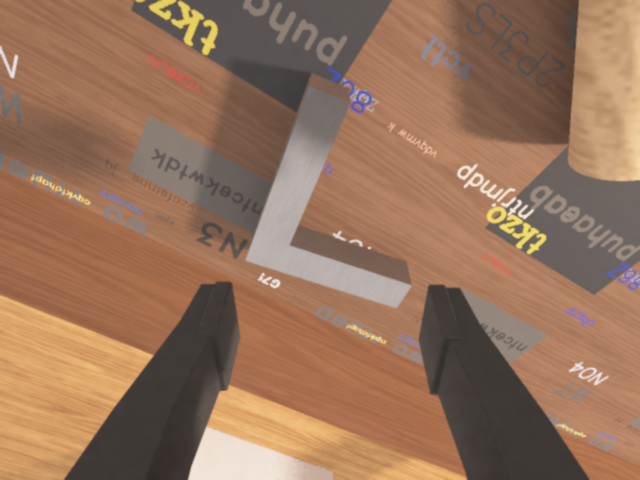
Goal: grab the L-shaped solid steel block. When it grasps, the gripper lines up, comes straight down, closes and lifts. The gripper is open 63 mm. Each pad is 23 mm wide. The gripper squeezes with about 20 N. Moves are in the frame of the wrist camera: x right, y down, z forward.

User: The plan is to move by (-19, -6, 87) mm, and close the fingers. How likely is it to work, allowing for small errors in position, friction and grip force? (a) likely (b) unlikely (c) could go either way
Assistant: b

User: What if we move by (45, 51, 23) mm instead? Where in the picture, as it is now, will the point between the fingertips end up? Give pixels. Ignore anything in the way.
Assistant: (442, 432)

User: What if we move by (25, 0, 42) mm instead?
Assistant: (385, 295)

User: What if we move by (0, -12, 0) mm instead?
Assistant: (329, 277)

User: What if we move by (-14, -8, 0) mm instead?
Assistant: (288, 289)

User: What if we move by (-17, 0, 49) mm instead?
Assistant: (290, 293)

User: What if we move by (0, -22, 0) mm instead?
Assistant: (329, 247)

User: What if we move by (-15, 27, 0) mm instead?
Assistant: (286, 391)

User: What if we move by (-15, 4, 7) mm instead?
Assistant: (287, 318)
